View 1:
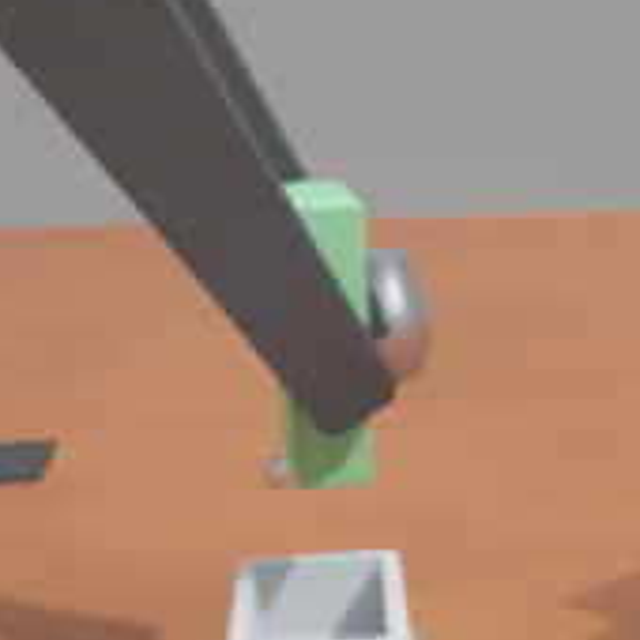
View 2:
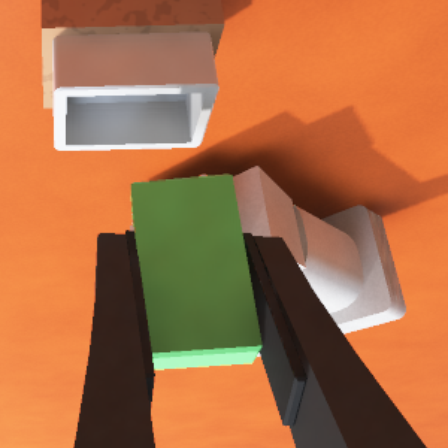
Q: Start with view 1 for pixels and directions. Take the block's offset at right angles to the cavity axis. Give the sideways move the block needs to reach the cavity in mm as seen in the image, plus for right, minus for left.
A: -2.0 mm
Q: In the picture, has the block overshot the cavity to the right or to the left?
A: It has overshot to the right.
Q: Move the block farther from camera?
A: No
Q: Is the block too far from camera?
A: Yes
